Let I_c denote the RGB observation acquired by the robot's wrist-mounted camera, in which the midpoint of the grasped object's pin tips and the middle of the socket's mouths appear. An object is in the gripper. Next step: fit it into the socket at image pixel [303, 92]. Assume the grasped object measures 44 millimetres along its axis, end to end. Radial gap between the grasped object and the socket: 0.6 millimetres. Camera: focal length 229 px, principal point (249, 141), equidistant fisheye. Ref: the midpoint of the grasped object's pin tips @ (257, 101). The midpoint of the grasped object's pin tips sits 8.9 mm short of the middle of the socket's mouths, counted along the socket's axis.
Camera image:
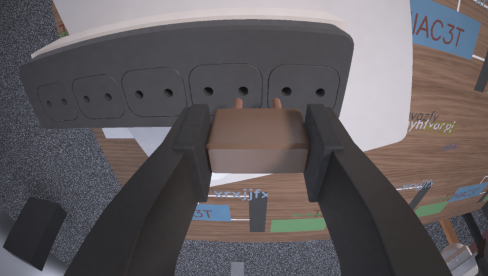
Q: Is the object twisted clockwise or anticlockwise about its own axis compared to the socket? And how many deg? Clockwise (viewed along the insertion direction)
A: Anticlockwise, 1°

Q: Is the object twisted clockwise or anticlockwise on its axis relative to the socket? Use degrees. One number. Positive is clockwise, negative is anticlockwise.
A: -1
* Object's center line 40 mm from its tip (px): (258, 154)
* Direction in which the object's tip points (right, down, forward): [0.02, -0.62, 0.78]
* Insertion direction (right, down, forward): [0.02, -0.63, 0.77]
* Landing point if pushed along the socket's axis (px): (256, 93)
